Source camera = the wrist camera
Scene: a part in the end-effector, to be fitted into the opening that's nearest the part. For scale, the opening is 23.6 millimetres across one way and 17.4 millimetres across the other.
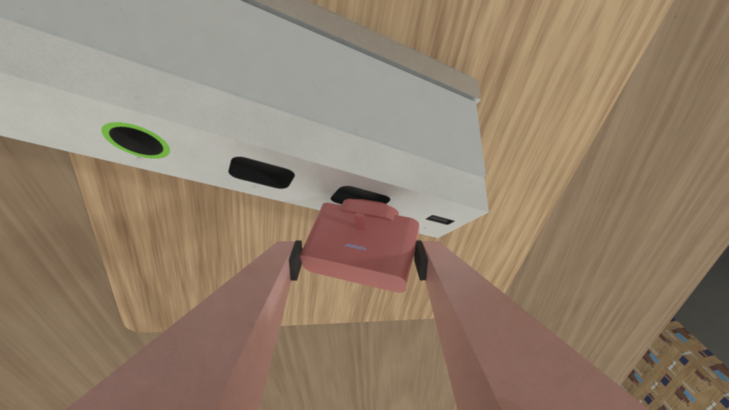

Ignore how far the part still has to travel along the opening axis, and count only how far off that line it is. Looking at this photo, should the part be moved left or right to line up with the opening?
It should be moved left.
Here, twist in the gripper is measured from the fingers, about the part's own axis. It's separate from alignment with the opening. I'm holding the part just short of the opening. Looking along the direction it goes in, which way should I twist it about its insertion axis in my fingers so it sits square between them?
Clockwise
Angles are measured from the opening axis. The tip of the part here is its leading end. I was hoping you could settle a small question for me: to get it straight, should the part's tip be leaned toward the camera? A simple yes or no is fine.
Yes
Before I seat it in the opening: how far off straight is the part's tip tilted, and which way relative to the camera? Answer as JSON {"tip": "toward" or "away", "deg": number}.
{"tip": "away", "deg": 9}
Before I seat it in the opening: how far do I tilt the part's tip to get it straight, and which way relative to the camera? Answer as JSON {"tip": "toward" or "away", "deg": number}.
{"tip": "toward", "deg": 9}
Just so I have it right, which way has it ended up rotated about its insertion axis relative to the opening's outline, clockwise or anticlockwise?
Anticlockwise
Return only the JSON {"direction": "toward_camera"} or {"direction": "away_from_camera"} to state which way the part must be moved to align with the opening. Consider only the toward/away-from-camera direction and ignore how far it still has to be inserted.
{"direction": "away_from_camera"}
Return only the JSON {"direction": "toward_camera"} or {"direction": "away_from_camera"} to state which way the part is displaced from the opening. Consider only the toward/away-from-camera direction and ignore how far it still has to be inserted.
{"direction": "toward_camera"}
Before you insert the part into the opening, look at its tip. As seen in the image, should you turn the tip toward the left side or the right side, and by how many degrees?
The left side, 14 degrees
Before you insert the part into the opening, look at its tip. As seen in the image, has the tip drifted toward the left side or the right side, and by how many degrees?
The right side, 14 degrees
